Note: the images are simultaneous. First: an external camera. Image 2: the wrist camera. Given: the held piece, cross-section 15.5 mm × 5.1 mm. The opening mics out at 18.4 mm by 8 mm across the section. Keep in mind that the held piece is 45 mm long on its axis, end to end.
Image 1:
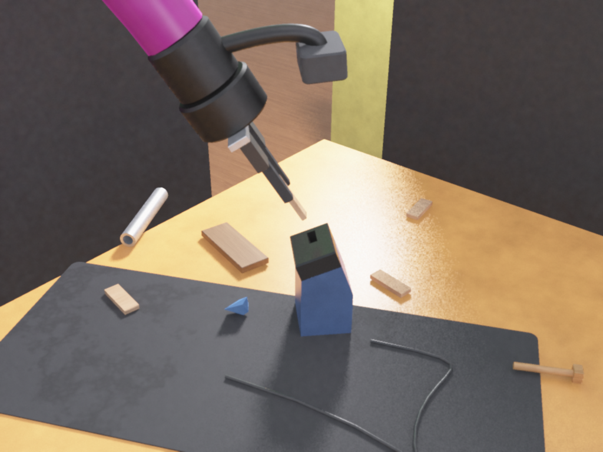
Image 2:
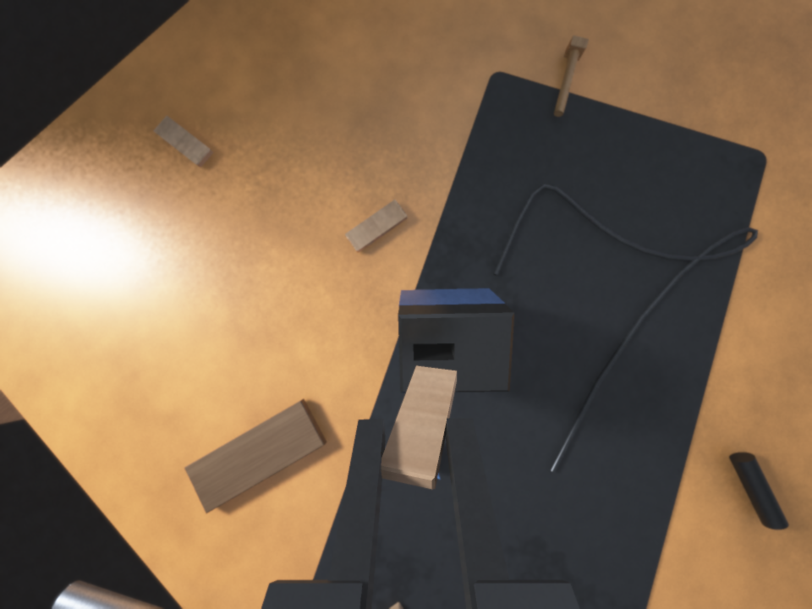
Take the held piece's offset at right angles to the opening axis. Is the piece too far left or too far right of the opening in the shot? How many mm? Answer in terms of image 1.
Right, 1.0 mm
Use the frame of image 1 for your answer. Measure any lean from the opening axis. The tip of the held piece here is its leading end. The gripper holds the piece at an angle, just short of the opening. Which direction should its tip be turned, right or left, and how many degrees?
Left, 12 degrees
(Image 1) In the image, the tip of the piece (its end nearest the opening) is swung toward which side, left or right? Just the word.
right
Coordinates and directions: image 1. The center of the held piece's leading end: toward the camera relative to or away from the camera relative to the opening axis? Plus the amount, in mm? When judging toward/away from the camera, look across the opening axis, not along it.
0.3 mm away
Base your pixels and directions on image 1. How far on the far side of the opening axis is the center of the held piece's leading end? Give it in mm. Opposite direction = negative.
+0.3
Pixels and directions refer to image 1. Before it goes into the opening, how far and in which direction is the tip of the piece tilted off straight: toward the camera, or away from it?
16° toward the camera
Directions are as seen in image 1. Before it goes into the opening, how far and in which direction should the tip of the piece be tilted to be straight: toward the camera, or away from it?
16° away from the camera
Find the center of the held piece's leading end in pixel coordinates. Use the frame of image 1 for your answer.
(304, 217)
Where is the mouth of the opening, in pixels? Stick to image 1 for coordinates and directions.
(312, 236)
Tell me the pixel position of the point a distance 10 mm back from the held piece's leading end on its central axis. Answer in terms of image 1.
(298, 208)
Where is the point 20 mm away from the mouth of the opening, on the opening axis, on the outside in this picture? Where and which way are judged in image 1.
(304, 219)
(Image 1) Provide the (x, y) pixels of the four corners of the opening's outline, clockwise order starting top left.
(306, 233), (314, 230), (317, 240), (309, 243)
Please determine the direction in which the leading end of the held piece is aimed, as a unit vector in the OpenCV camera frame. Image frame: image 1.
[0.56, 0.78, 0.26]
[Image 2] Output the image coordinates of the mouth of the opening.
(433, 352)
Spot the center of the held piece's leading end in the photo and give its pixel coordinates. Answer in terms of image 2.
(436, 372)
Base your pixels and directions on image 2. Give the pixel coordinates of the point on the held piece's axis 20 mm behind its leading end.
(425, 411)
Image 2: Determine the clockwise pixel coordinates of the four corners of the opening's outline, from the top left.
(413, 344), (454, 343), (454, 360), (413, 360)
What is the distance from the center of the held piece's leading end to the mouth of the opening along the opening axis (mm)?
22.3
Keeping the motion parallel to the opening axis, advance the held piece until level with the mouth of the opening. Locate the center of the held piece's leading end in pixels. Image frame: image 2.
(432, 349)
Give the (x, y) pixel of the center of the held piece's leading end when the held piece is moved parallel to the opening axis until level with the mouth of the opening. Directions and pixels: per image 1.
(312, 236)
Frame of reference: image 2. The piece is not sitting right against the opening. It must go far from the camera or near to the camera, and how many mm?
Far from the camera, by 1.0 mm.
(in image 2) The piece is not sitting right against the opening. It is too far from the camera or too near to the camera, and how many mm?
Too near to the camera, by 1.0 mm.
